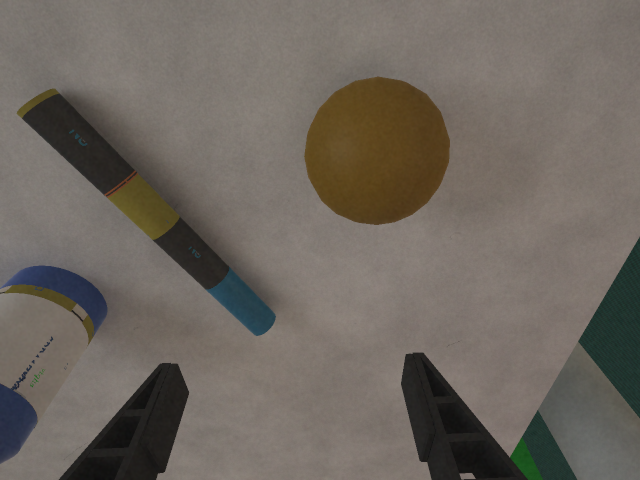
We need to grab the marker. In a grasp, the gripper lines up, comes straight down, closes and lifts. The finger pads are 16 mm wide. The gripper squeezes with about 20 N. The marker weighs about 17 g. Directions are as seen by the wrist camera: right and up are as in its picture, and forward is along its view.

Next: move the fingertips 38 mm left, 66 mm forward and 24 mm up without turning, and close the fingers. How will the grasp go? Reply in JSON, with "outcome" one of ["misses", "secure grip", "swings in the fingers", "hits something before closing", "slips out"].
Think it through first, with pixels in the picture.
Open fingertips: (160, 282) and (300, 277)
Their height above the table: 4 mm
Way in: clear.
The fingers overlap it by 13 mm from their tips.
Width at the pads: 27 mm
Once gripped, the pads press on it head-on.
Weight: about 17 g
Center of mass: (174, 235), 34 mm horizontally from the middle of where it's gripped
The pads can hold that.
Answer: {"outcome": "secure grip"}
